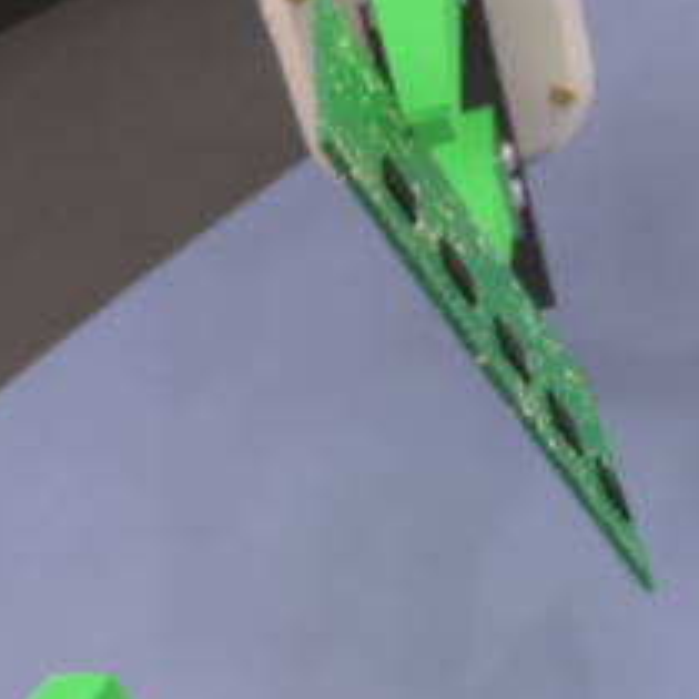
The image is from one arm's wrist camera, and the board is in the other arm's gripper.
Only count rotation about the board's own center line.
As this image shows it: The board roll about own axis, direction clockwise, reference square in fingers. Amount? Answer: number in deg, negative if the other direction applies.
-17
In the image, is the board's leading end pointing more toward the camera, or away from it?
toward
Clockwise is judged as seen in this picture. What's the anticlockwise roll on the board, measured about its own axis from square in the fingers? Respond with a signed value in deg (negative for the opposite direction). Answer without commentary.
17
